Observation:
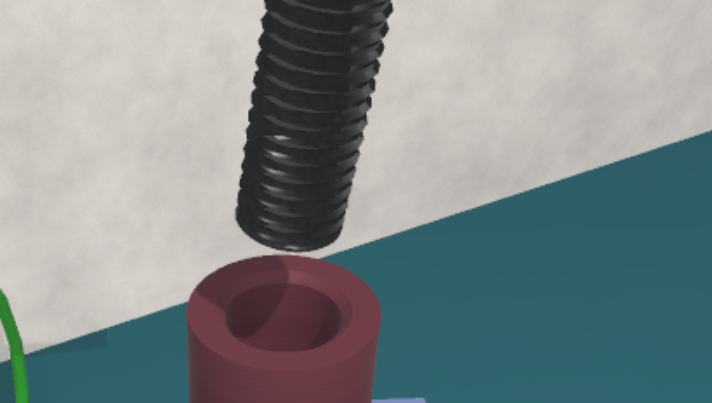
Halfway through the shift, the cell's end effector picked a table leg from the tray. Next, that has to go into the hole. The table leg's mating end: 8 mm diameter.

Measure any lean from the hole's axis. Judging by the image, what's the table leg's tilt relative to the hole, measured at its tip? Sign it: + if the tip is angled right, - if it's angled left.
-7°
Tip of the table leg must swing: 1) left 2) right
2
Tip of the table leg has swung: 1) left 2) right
1
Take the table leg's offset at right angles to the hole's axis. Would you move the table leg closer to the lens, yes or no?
No
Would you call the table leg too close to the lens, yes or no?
Yes
